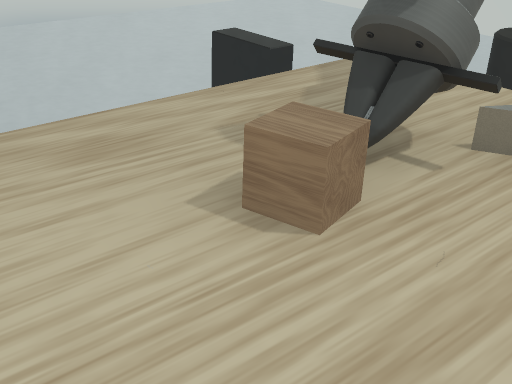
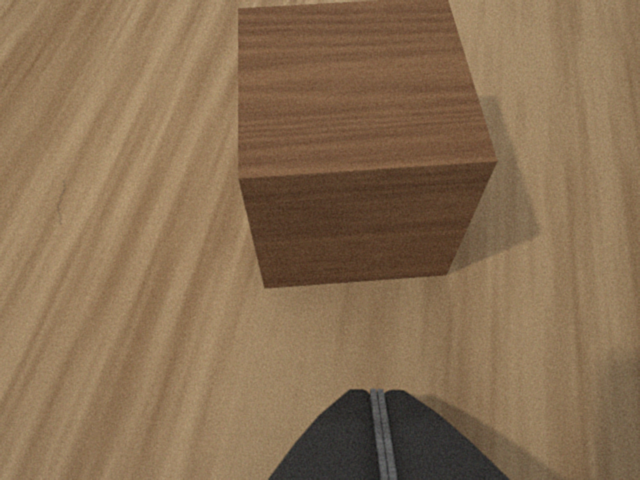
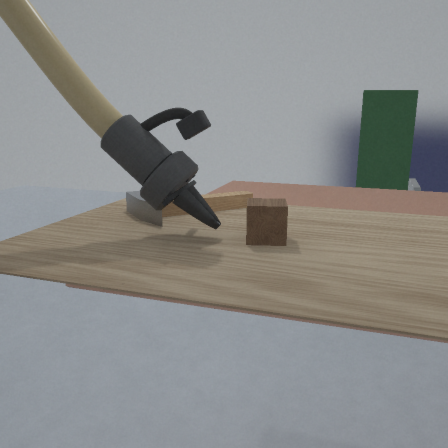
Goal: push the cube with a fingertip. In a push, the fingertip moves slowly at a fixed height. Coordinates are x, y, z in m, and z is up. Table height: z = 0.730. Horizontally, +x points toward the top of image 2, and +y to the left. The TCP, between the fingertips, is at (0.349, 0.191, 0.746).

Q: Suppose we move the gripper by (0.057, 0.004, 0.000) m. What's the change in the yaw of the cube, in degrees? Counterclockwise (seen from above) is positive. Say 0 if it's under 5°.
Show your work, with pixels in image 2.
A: The push goes from (376, 402) to (347, 181).
In image 2, it goes mostly up.
The center of mass is at (350, 151). Projected to the push's height, it's at (348, 173).
The push's line passes through the center of mass.
Pushing up, through the center of mass, slides it with almost no turn.
Answer: 0
